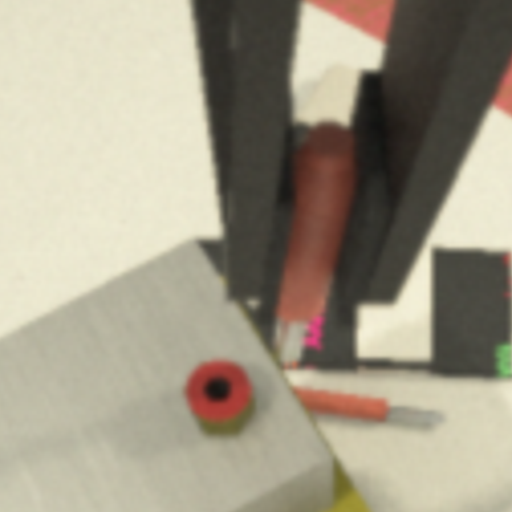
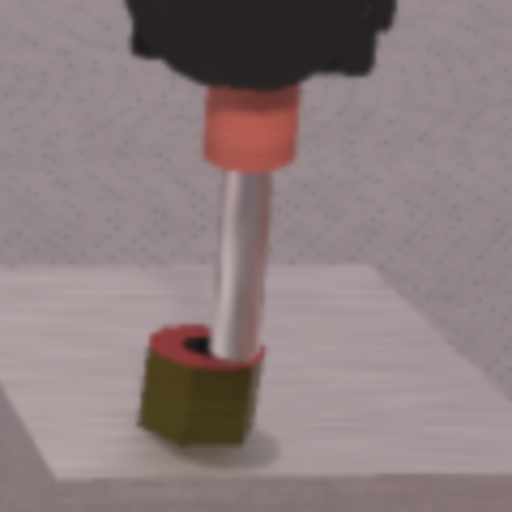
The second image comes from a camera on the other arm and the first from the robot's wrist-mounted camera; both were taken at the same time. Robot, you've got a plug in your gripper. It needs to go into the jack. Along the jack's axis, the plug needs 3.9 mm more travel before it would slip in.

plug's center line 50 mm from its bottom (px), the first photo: (325, 163)
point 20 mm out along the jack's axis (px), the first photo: (202, 328)
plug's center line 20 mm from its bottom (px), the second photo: (250, 130)
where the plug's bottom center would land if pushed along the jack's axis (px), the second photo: (227, 398)
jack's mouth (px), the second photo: (206, 346)
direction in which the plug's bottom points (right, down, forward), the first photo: [-0.02, 0.38, 0.92]
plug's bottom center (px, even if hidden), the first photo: (286, 352)
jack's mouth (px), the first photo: (218, 389)
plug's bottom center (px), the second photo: (234, 354)
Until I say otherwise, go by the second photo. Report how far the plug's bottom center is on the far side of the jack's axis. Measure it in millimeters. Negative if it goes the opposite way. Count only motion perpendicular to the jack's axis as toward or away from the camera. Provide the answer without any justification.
-10.9
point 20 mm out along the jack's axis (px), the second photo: (238, 127)
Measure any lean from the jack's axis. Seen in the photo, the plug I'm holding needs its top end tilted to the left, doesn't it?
No
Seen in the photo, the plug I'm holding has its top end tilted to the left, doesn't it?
Yes
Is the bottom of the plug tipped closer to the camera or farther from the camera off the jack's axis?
farther
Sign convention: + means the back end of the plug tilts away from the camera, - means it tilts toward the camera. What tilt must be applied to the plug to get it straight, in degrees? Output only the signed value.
+7
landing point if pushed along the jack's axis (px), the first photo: (287, 364)
